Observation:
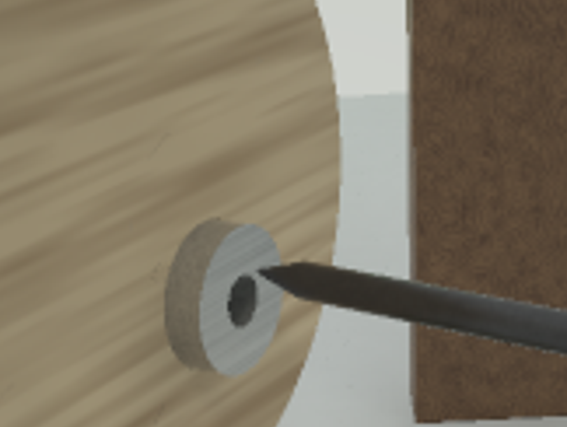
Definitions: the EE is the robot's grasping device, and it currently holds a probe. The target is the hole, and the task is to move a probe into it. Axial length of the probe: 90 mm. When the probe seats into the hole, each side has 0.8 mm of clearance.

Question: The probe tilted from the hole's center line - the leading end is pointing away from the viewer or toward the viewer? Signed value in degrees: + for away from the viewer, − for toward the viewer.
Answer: 7
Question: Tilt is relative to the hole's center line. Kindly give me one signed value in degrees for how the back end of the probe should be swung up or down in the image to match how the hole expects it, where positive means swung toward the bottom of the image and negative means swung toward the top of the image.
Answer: -2°
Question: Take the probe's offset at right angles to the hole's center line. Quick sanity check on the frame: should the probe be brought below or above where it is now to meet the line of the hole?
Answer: Below
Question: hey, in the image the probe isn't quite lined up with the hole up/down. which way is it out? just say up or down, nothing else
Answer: up
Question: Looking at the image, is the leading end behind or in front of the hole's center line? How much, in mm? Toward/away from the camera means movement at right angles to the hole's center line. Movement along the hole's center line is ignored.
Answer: in front, 2 mm
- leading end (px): [259, 271]
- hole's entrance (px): [243, 301]
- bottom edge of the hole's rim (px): [238, 327]
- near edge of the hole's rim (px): [228, 299]
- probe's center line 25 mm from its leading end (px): [507, 321]
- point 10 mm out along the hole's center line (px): [338, 317]
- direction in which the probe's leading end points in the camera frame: [-0.75, -0.27, 0.60]
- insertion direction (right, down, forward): [-0.83, -0.23, 0.51]
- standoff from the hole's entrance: 3 mm
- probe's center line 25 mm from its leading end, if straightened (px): [525, 312]
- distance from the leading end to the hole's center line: 4 mm
